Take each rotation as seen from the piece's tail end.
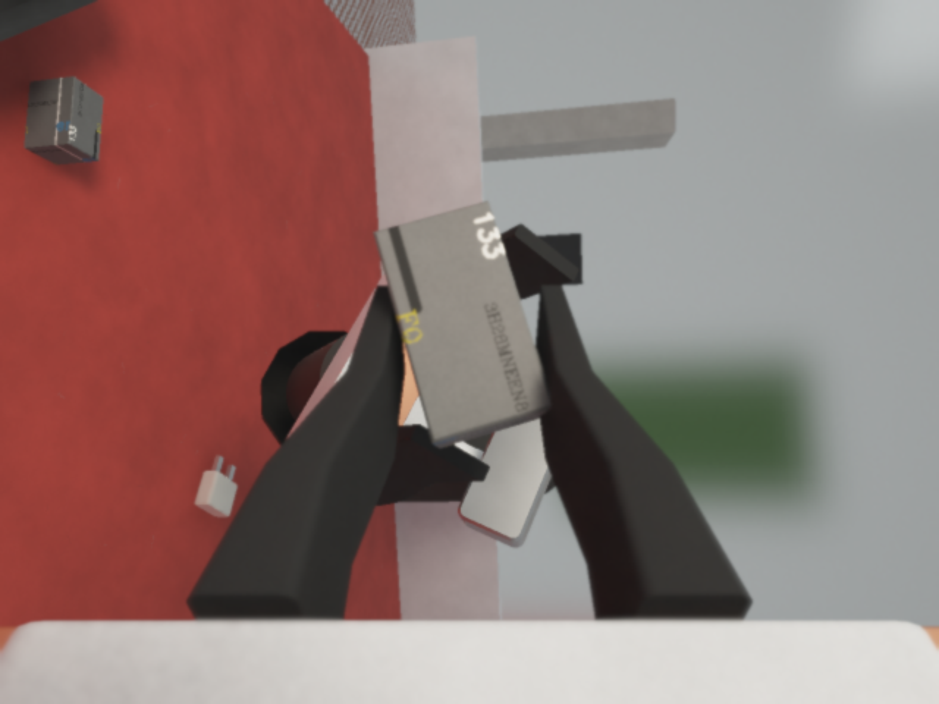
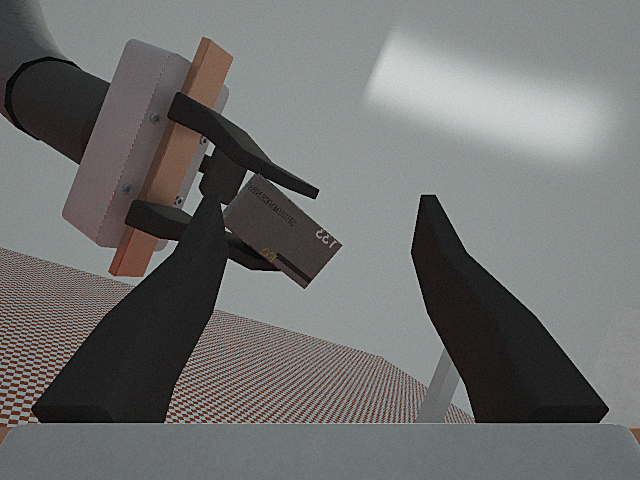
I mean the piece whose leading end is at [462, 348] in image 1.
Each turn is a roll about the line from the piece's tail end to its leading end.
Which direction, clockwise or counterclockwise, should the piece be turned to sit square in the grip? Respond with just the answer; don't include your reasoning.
Clockwise

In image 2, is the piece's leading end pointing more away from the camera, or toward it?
Toward
